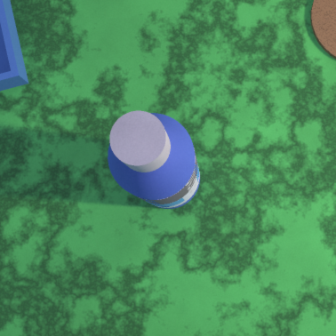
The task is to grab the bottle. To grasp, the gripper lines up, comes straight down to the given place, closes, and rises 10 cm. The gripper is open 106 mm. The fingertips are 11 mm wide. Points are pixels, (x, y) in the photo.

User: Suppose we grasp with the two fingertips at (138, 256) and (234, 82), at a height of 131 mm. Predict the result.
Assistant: The fingers miss it, and close on air.
